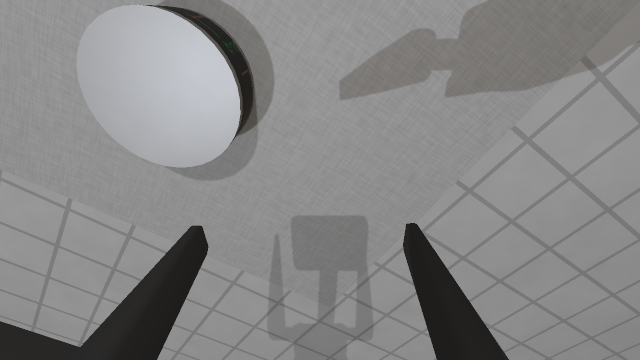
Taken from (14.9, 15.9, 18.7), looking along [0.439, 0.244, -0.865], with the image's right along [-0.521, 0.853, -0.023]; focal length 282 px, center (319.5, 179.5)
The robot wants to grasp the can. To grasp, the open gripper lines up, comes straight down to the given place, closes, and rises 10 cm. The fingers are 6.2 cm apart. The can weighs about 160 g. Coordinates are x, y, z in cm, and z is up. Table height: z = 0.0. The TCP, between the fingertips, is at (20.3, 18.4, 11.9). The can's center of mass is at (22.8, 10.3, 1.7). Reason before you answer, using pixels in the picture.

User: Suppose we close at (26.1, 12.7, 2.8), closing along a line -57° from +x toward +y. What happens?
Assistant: Open fingertips: (141, 161) and (238, 159)
Their height above the table: 2.8 cm
Way in: clear.
The fingers overlap it by 0.7 cm from their tips.
They meet a corner or a slope.
That's too steep for friction to hold.
Answer: It slips out as the fingers close.
